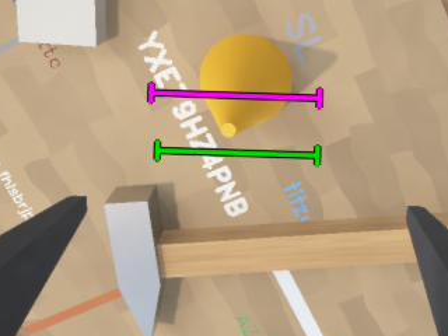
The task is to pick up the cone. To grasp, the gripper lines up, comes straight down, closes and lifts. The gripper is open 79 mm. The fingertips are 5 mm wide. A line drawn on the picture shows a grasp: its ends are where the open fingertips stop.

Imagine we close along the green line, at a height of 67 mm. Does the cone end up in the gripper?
No
